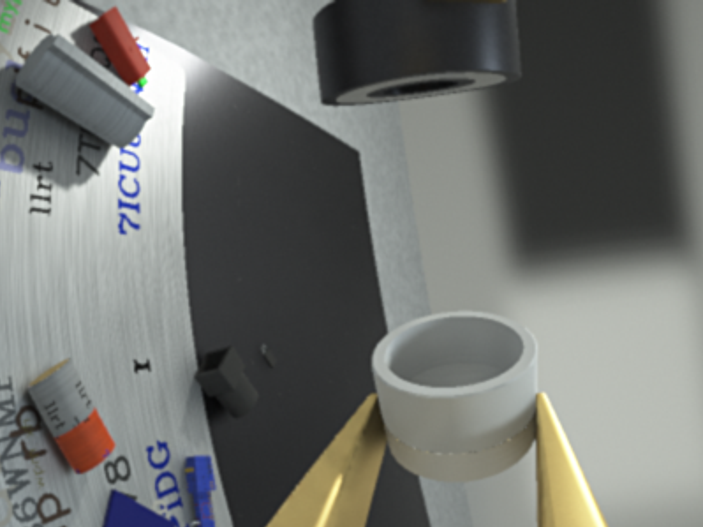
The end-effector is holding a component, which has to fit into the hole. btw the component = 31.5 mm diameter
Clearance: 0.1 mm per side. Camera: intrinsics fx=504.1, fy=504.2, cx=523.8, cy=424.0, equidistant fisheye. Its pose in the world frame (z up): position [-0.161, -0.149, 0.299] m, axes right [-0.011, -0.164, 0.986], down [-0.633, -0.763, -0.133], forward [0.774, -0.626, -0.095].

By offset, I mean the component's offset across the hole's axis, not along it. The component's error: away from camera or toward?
Toward the camera.

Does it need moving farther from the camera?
Yes.

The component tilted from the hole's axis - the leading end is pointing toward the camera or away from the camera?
Toward

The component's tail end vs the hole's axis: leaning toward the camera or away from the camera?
Away

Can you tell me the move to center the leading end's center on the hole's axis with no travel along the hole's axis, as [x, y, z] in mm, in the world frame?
[14.2, -0.1, 0.4]

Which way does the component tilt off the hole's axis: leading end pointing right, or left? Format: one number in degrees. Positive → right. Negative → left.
3

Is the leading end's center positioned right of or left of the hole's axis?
Left

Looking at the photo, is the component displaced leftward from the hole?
Yes

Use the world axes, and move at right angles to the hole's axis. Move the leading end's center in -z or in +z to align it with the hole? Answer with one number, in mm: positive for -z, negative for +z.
-0.4

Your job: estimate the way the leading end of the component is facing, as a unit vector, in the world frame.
[-0.12, -0.99, -0.09]
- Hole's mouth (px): (453,347)
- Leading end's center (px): (420,87)
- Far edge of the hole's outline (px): (450,316)
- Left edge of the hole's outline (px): (384,355)
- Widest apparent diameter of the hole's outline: 139 px
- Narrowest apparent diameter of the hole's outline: 71 px
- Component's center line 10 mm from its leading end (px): (415,30)
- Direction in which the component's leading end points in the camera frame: [0.07, 0.84, 0.53]
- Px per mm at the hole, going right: 4.4
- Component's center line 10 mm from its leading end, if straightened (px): (418,28)
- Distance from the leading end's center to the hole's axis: 14.2 mm
